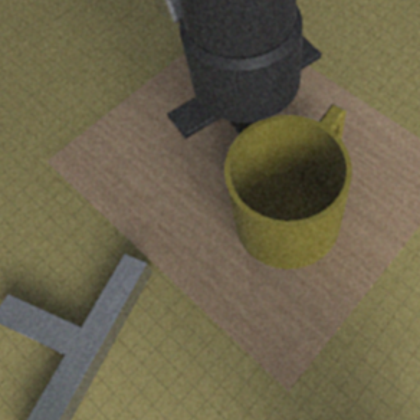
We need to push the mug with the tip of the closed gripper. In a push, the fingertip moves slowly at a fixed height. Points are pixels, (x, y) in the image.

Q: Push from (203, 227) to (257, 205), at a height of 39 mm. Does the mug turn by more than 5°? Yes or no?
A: No
